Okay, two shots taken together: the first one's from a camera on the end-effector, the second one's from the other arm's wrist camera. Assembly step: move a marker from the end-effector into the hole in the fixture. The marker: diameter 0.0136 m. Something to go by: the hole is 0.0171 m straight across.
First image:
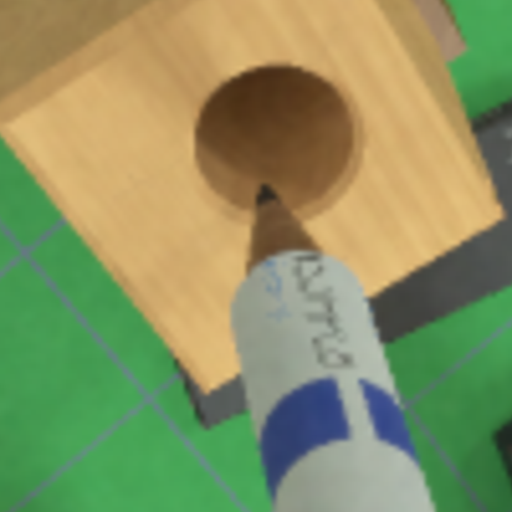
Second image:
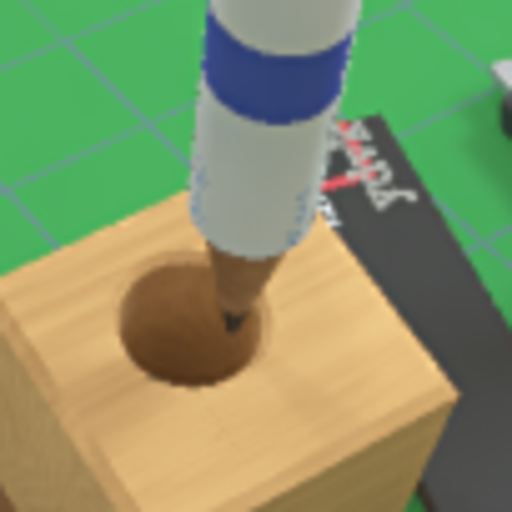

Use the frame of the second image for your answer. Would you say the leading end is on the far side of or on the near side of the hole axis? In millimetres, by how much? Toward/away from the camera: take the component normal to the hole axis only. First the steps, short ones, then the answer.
The second image: leading end at [232, 328], hole at [190, 319]
The first image: leading end at [264, 189], hole at [275, 146]
Let g be the gap along the axis, d the offset away from the second image's camera, and s the offset to the right in the second image
s ≈ 5.0 mm
In the second image it looks -0.2 mm out along the axis: 0.51 g + 0.86 d - 0.02 s = -0.2
In the first image it looks -2.3 mm across the axis (right is positive): 0.91 d - 0.4 s = -2.3
Solving: g = 0.4 mm, d = -0.3 mm
Final answer: near side, 0.3 mm

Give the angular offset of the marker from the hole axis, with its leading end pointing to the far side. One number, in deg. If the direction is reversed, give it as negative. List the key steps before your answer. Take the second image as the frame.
Leading end at [232, 328]
50 mm back along its center line: [276, 53]
If it were straight, that would be at [293, 59]
The difference has a component of 2.7 px to the far side
At about 8.41 px/mm, that's 2.7 / 8.41 = 0.3 mm
Its rear end leans asin(0.3 / 50) = 0° that way
Final answer: 0

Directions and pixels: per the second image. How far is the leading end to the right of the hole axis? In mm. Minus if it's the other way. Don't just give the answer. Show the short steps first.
Leading end at [232, 328], hole at [190, 319]
Gap along the axis ≈ 0.2 mm
Pushed straight in, it lands at [232, 329]
Its miss has a component of 43.0 px right
Scale that way ≈ 8.56 px/mm
Offset = 43.0 / 8.56 = 5.0 mm
Final answer: 5.0

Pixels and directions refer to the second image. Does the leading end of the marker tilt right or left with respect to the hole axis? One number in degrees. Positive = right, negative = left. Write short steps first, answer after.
Leading end at [232, 328]
50 mm back along its center line: [276, 53]
If it were straight, that would be at [293, 59]
The difference has a component of 17.9 px left
At about 10.79 px/mm, that's 17.9 / 10.79 = 1.7 mm
Its rear end leans asin(1.7 / 50) = 2° that way, so its leading end points right
Final answer: 2
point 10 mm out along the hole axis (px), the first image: [287, 194]
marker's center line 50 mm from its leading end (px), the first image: [336, 453]
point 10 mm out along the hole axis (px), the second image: [198, 274]
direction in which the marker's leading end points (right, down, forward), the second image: [-0.08, 0.51, 0.86]
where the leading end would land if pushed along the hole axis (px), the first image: [264, 188]

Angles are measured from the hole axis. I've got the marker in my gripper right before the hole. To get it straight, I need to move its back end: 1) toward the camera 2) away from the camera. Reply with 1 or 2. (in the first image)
2

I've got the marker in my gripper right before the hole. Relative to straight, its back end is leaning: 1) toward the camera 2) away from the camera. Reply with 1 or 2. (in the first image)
1
